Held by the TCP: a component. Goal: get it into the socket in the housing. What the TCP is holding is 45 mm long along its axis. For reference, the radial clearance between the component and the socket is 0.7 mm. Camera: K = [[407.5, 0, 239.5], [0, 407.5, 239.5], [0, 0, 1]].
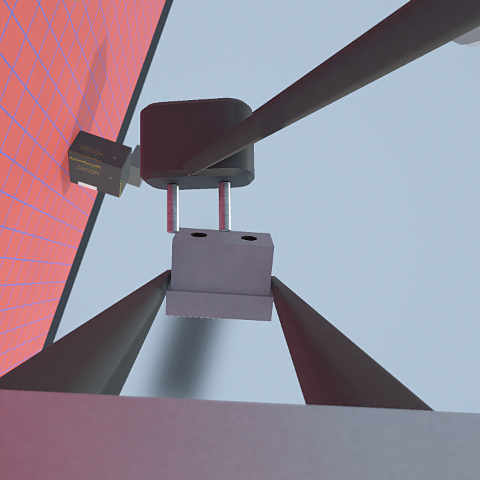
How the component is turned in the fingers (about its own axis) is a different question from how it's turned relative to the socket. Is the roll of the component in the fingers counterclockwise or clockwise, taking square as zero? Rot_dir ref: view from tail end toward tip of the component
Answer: Clockwise
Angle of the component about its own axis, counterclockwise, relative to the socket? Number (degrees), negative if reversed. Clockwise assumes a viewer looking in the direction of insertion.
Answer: -8
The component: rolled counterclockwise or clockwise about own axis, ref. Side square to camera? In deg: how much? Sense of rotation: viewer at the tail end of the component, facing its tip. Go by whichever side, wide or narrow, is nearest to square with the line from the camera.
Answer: 12° clockwise
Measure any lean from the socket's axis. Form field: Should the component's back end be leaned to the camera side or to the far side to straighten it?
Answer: The back end should be leaned 22° to the camera side.
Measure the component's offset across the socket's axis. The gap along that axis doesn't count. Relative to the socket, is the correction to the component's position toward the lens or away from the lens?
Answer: Away from the lens
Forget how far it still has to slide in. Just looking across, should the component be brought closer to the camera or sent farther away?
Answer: farther away
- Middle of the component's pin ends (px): (198,232)
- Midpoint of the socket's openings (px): (224,236)
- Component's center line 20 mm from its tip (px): (198,177)
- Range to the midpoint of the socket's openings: 15.4 cm
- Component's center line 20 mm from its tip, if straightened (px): (201,176)
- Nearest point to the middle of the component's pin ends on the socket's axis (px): (224,229)
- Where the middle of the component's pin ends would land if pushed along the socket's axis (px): (198,240)
